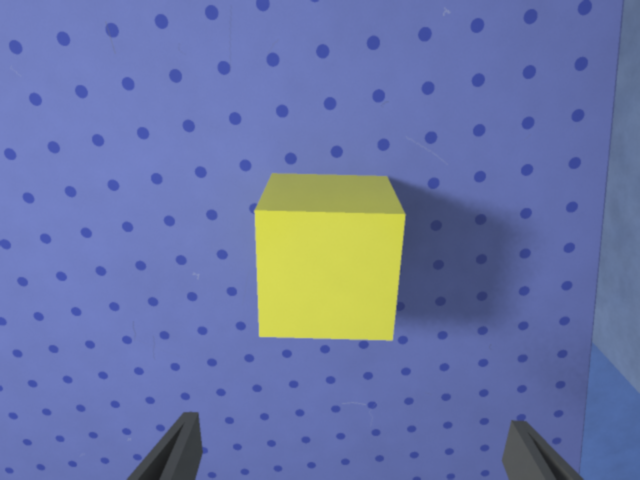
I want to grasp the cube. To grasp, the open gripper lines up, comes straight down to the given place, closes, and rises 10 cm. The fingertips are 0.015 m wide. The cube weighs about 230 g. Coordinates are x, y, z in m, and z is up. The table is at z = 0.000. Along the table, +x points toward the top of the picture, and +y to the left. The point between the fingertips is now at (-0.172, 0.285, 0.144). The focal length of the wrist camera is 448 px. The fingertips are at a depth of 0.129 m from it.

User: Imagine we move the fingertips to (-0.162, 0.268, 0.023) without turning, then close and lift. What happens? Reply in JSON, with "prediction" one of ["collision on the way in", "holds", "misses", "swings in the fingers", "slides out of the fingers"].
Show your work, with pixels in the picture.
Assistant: Open fingertips: (290, 240) and (457, 244)
Their height above the table: 0.023 m
Way in: a finger hits the cube at (283, 259).
Answer: {"prediction": "collision on the way in"}

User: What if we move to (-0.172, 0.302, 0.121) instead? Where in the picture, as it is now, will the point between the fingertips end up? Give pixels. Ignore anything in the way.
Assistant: (298, 381)

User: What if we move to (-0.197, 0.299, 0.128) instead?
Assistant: (310, 454)

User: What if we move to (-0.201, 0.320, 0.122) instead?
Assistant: (250, 449)

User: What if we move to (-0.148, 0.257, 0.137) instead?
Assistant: (454, 355)

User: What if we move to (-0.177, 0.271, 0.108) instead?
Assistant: (386, 369)

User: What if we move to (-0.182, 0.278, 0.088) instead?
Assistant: (363, 348)

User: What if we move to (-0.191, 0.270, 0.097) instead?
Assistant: (383, 380)
